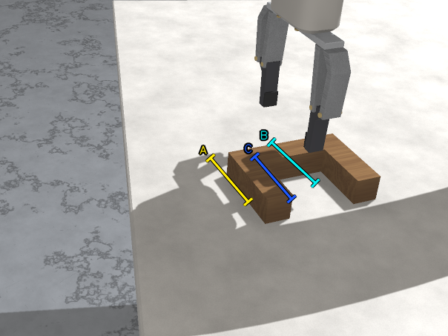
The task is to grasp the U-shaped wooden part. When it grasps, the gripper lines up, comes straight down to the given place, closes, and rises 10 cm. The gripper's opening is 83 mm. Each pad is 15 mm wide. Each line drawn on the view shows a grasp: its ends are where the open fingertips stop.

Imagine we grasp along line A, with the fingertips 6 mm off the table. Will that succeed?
No
